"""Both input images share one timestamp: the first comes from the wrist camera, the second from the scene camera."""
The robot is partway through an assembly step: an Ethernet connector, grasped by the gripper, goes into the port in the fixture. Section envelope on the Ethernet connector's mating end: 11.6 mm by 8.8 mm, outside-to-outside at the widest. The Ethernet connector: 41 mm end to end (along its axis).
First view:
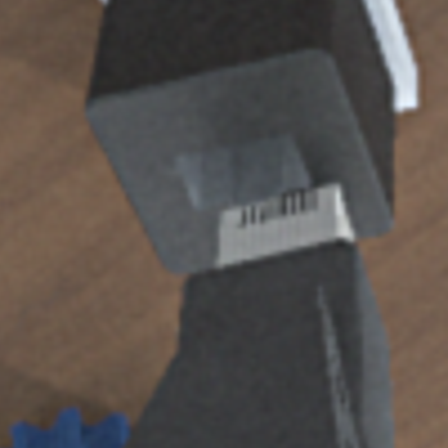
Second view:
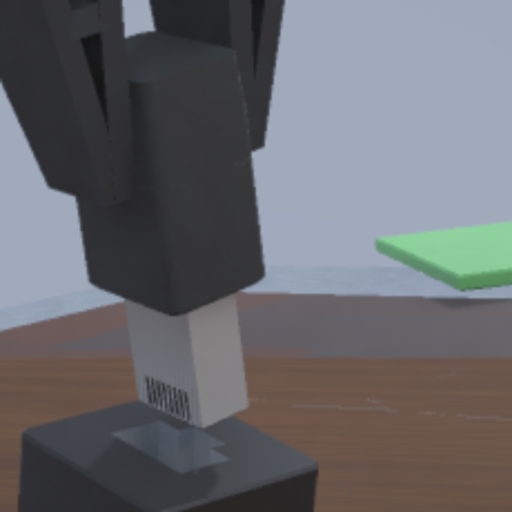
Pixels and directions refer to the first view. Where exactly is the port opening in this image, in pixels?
(242, 172)
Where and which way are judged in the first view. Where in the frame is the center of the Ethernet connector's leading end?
(288, 224)
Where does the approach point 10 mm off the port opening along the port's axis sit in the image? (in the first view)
(235, 243)
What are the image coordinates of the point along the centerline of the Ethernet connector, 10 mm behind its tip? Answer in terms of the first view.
(287, 281)
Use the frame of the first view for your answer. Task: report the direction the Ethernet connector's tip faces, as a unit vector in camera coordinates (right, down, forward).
[0.00, -0.61, 0.79]
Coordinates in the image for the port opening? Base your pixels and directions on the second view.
(170, 446)
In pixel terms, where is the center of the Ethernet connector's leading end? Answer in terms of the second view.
(193, 405)
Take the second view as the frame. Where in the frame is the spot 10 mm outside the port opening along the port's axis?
(177, 362)
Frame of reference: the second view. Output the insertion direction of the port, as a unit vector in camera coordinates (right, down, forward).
[-0.09, 0.92, 0.39]
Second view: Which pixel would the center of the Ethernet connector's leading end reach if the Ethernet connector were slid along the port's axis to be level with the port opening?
(191, 426)
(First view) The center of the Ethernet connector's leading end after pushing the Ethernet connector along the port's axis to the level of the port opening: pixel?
(289, 207)
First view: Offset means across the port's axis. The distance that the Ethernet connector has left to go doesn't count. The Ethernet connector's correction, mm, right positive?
-5 mm
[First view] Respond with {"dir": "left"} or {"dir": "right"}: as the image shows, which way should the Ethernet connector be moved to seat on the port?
{"dir": "left"}
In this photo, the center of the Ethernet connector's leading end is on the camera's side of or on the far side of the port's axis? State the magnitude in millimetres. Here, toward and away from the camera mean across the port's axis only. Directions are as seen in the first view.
far side, 4 mm
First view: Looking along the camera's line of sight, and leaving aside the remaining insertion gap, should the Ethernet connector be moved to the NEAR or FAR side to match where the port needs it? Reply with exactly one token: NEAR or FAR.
NEAR
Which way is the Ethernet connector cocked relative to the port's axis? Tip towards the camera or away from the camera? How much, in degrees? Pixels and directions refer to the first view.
away, 11°
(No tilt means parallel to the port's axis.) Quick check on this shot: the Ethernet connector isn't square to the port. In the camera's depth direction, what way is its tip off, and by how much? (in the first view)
Away from the camera, 11°
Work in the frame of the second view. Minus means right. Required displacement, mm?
2 mm
